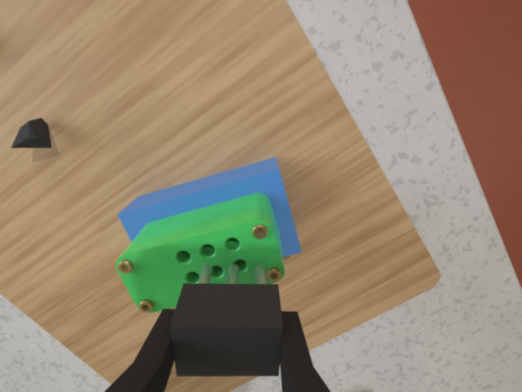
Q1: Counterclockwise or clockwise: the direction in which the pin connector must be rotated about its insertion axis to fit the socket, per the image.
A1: counterclockwise
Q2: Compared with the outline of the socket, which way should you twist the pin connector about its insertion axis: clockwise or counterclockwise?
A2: Twist it counterclockwise.
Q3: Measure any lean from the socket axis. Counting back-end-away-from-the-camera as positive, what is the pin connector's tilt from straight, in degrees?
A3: 4 degrees
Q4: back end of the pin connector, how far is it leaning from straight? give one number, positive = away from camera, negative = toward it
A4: +4°
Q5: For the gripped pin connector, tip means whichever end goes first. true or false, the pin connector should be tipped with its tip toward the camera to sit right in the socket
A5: false
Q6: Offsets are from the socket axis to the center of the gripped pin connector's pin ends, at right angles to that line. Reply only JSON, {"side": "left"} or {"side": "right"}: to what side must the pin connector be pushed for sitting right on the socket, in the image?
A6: {"side": "left"}
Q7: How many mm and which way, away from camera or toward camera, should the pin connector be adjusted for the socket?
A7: 4.1 mm toward the camera.
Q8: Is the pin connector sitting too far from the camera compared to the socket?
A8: Yes
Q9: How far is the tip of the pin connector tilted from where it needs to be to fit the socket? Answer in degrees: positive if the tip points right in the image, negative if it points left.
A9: -2°
